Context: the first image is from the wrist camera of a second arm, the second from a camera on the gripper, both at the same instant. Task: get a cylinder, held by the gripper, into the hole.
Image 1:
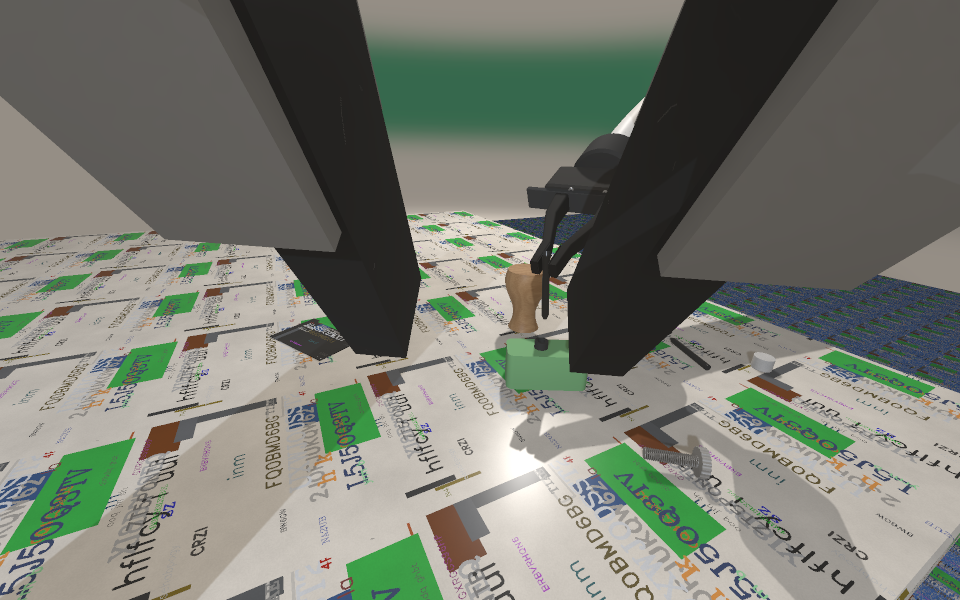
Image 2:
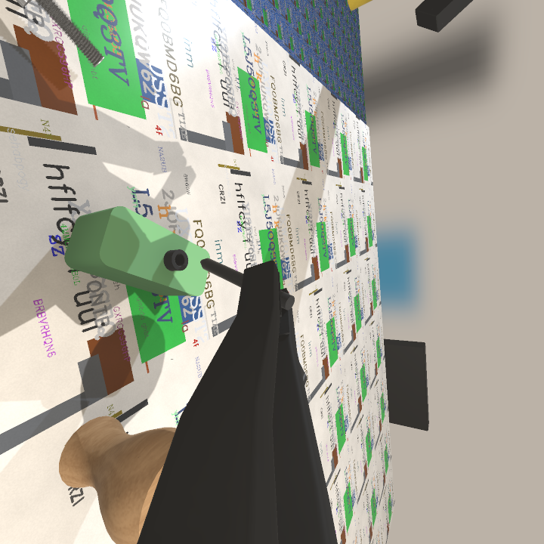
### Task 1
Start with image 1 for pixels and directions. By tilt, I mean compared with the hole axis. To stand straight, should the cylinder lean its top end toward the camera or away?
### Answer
toward

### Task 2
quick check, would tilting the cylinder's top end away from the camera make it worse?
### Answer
yes

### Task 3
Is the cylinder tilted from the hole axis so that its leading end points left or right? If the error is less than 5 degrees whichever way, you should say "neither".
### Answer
neither

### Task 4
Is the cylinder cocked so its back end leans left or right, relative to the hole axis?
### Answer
left

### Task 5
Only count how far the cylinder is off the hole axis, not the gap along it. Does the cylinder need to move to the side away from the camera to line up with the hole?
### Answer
No

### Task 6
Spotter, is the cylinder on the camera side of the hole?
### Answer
No
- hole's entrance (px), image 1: (541, 340)
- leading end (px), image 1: (544, 319)
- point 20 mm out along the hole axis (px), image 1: (543, 319)
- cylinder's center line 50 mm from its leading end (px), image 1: (546, 260)
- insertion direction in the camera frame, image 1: [-0.02, 0.93, 0.37]
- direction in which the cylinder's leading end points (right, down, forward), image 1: [-0.02, 1.00, 0.02]
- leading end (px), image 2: (202, 261)
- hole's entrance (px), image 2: (180, 260)
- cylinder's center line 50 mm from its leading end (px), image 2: (275, 296)
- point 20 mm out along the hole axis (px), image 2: (206, 258)
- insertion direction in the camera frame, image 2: [-0.85, 0.02, 0.53]
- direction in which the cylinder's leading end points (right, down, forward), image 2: [-0.75, -0.32, 0.58]
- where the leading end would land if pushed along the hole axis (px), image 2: (177, 263)
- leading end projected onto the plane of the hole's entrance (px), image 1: (543, 339)

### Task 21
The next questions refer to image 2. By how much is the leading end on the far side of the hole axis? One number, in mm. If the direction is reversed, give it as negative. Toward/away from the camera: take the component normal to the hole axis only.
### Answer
-2

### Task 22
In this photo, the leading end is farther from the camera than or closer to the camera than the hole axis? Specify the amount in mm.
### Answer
closer, 2 mm
